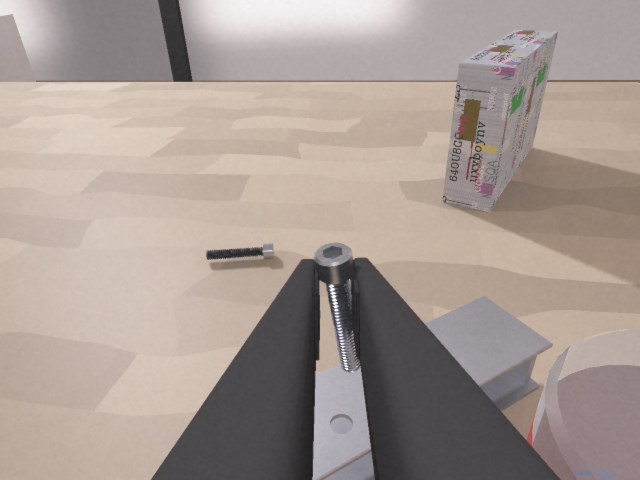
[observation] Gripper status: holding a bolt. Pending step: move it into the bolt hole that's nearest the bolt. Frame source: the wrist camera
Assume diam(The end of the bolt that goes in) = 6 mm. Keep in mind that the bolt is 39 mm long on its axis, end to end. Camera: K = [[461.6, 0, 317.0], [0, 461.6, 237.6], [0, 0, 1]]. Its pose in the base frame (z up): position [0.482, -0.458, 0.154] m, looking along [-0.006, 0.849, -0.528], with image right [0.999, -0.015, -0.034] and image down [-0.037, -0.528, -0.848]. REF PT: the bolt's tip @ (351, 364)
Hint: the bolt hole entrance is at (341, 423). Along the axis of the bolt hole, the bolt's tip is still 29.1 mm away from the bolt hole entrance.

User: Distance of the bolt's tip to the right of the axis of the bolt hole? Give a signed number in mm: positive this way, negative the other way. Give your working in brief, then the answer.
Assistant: Tip at (351, 364), bolt hole at (341, 423)
Gap along the axis ≈ 29.1 mm
Pushed straight in, it lands at (350, 429)
Its miss has a component of 9.2 px to the right
Scale that way ≈ 3.15 px/mm
Offset = 9.2 / 3.15 = 2.9 mm
Final answer: 2.9

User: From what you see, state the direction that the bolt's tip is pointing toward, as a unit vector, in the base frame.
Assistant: [0.12, 0.02, -0.99]

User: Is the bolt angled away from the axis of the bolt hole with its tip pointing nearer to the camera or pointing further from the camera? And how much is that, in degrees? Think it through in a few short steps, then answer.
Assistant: If it were straight, the bolt would be seen about 43° from end-on
It's seen about 42° from end-on
Its rear end leans 43 - 42 = 1° nearer to the camera, so its tip points further from the camera
Final answer: further, 1°

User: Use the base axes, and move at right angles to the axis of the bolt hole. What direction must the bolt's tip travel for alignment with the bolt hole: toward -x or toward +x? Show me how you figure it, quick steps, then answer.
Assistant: Move to the right ≈ -2.9 mm, along [1.00, -0.07, 0.00]
Move further from the camera ≈ 2.0 mm, along [0.07, 1.00, 0.00]
x: -2.9 × 1.0 + 2.0 × 0.07 = -2.8 mm
Final answer: -x

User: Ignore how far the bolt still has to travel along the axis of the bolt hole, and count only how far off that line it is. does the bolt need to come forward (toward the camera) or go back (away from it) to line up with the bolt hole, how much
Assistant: back, 2.0 mm

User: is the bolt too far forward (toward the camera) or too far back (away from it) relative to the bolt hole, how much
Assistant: too far forward, 2.0 mm

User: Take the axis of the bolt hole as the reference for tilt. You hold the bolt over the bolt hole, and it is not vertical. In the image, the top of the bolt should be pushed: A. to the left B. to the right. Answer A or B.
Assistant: B

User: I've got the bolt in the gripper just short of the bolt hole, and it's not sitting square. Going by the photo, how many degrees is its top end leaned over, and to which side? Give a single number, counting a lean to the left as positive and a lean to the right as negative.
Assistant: 7°

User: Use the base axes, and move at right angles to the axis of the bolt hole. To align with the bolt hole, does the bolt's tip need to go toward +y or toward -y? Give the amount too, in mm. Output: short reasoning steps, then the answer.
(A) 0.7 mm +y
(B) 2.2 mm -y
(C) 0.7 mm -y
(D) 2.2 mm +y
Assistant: Move to the right ≈ -2.9 mm, along [1.00, -0.07, 0.00]
Move further from the camera ≈ 2.0 mm, along [0.07, 1.00, 0.00]
y: -2.9 × -0.07 + 2.0 × 1.0 = 2.2 mm
Final answer: D

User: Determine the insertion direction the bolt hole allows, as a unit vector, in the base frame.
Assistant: [0.00, 0.00, -1.00]

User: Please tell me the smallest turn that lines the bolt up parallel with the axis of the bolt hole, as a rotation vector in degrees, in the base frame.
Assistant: [-1, 7, 0]
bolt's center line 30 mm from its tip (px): (337, 282)
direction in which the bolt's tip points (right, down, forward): [0.15, 0.83, 0.54]
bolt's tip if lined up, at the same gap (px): (340, 359)
